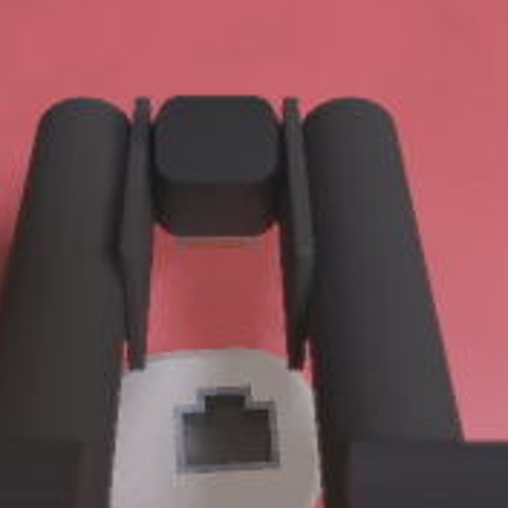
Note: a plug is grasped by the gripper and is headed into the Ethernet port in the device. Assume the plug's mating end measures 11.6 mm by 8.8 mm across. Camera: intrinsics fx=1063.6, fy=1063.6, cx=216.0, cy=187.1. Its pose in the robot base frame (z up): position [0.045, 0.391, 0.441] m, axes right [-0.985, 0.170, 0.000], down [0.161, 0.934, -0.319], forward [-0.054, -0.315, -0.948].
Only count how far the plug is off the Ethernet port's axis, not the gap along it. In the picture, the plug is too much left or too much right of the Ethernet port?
Too much left
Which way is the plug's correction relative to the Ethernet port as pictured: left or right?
Right
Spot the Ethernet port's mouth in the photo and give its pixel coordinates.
[226, 436]
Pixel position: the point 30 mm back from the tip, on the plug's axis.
[216, 150]
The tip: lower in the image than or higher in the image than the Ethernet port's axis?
Higher
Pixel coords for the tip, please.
[216, 225]
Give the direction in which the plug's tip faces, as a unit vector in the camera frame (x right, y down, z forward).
[0.00, 0.32, 0.95]
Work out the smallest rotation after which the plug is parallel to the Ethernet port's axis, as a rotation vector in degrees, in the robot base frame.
[0, 0, 0]
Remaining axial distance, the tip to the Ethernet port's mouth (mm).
Unclear from nearly end-on: roughly 0 to 13 mm. A side view would help.
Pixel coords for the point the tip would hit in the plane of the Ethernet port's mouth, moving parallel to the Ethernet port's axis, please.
[216, 240]
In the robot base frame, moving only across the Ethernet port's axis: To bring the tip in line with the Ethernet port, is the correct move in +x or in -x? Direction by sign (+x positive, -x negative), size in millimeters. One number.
3.4
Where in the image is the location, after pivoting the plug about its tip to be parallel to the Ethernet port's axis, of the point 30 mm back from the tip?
[216, 150]
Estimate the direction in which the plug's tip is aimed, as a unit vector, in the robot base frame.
[0.00, 0.00, -1.00]
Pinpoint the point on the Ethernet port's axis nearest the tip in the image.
[227, 431]
